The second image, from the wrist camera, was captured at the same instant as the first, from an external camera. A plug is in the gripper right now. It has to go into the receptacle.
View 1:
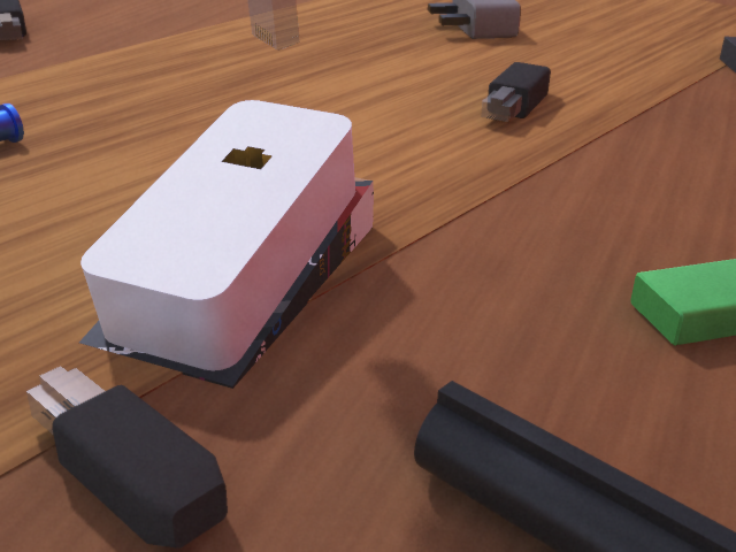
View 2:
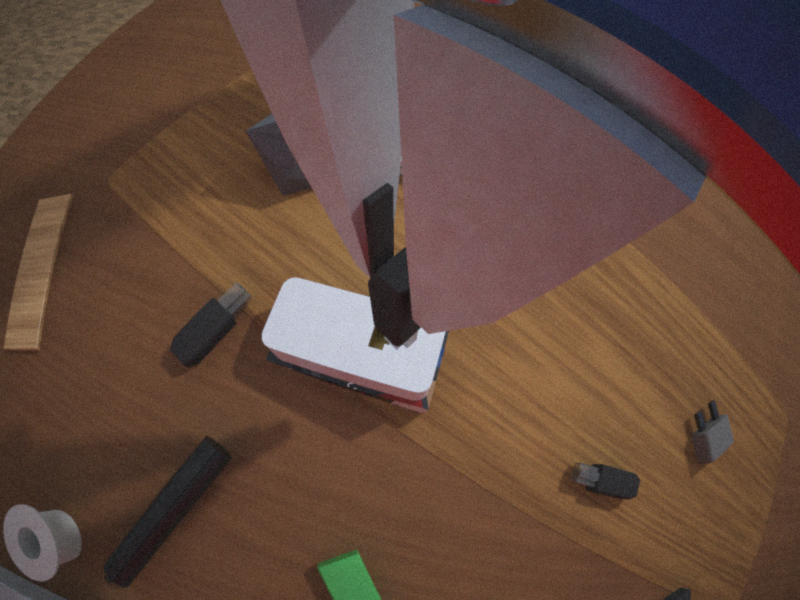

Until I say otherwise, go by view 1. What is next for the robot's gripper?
Turn the plug 30 deg anticlockwise, as seen from its back end. Shift the plug 11.4 mm to the left and 7.3 mm nearer to the camera. Then guide it straight in.
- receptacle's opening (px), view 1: (246, 158)
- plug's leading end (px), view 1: (275, 39)
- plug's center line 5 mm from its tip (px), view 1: (273, 20)
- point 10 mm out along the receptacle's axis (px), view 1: (241, 126)
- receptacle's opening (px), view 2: (379, 336)
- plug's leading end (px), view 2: (401, 334)
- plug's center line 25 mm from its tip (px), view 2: (402, 308)
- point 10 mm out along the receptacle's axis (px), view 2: (378, 328)
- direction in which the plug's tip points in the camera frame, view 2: [-0.01, 0.41, 0.91]
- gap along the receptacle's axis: 29.3 mm
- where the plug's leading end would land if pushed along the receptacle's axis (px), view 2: (400, 355)
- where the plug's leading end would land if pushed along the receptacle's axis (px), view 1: (287, 139)
